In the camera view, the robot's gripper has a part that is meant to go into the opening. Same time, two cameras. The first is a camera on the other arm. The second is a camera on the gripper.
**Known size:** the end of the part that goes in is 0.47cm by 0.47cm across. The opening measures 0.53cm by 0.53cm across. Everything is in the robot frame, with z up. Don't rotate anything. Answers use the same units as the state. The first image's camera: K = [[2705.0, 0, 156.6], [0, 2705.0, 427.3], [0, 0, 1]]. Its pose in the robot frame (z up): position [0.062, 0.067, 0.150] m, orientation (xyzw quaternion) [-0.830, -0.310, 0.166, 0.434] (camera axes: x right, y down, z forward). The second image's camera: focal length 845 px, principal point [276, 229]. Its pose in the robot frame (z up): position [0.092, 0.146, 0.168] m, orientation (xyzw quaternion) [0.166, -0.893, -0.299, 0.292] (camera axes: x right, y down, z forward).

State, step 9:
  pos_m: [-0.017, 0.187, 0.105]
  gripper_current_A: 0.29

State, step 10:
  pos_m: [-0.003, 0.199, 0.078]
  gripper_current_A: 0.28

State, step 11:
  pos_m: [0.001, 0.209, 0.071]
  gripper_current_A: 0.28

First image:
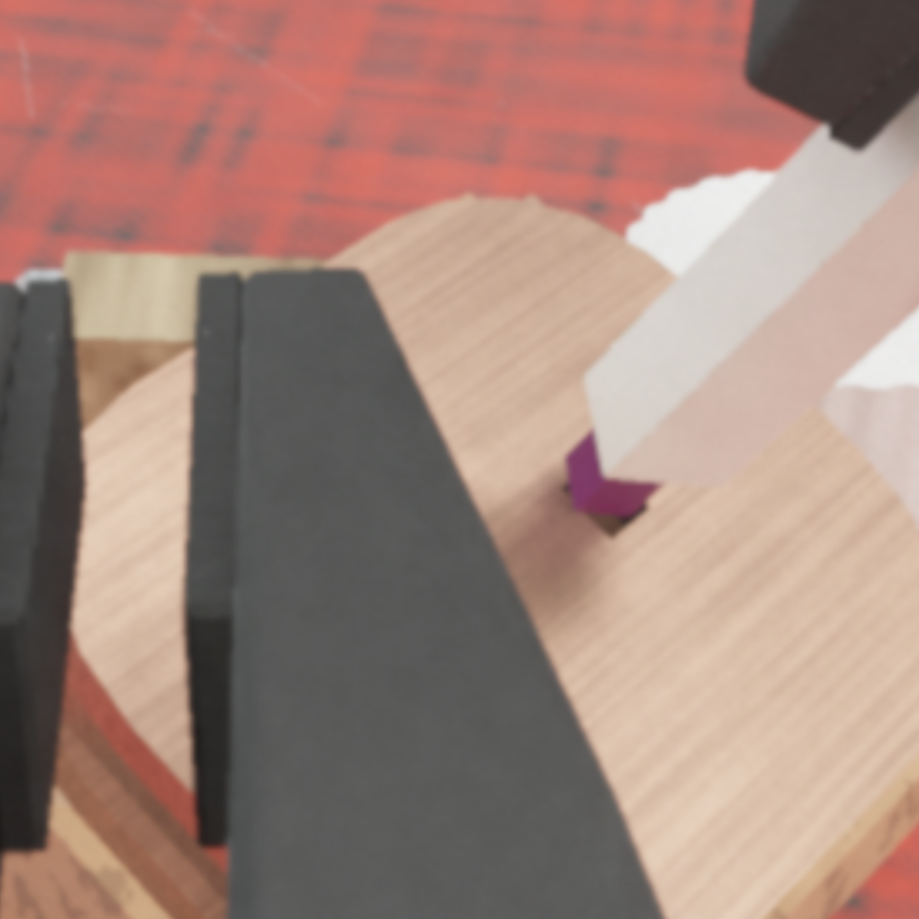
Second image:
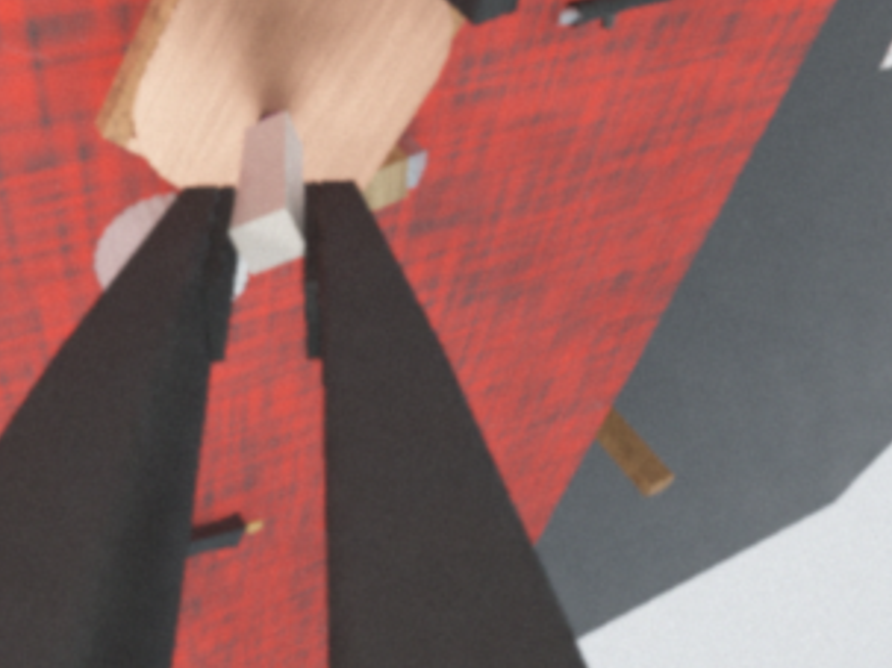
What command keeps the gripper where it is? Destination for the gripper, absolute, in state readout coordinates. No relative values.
[0.001, 0.209, 0.071]
